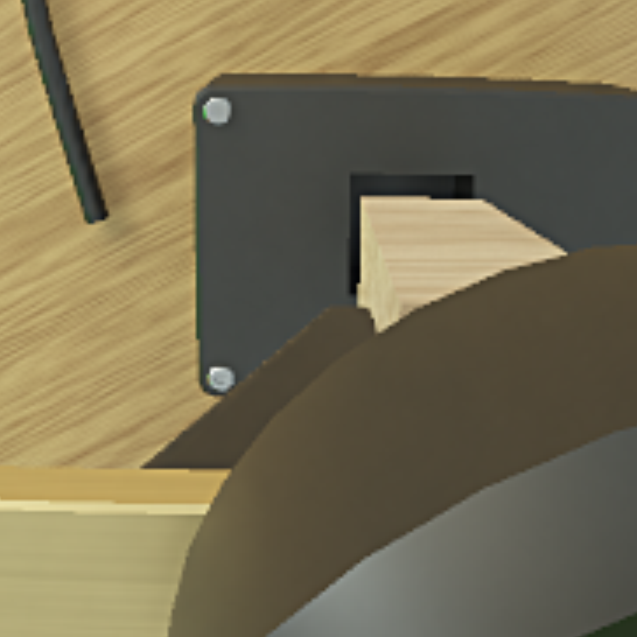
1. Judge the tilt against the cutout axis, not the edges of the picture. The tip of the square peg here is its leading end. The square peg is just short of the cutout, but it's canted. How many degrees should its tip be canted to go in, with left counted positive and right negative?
+2°
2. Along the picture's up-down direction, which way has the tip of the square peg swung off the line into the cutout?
Downward
